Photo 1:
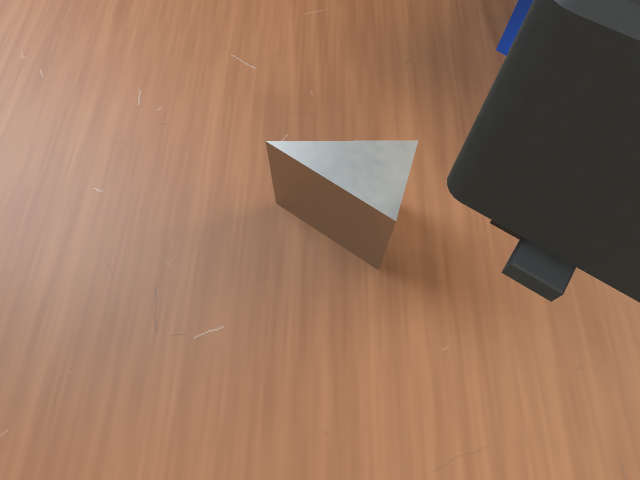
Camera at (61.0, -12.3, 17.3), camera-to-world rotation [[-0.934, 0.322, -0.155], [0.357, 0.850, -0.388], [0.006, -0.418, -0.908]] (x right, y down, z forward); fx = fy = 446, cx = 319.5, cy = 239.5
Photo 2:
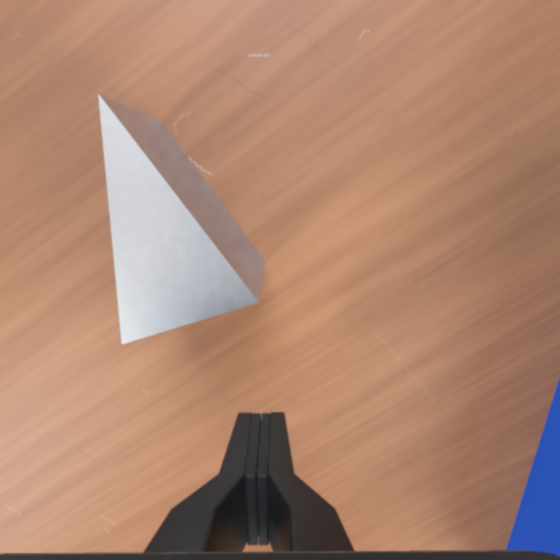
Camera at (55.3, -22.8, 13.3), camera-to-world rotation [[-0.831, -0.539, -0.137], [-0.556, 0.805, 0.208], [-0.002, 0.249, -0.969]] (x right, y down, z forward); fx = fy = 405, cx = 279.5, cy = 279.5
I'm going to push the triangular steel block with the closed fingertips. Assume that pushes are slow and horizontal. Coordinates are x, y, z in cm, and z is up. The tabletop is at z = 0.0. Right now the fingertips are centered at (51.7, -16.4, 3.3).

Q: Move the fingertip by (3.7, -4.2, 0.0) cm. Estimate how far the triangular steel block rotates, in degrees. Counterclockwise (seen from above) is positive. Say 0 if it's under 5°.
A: 33

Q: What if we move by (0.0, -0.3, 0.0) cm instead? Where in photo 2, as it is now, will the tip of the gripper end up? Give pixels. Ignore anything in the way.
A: (267, 435)

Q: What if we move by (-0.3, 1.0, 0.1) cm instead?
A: (252, 476)

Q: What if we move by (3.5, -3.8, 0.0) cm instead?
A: (228, 266)

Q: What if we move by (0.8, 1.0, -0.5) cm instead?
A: (221, 441)
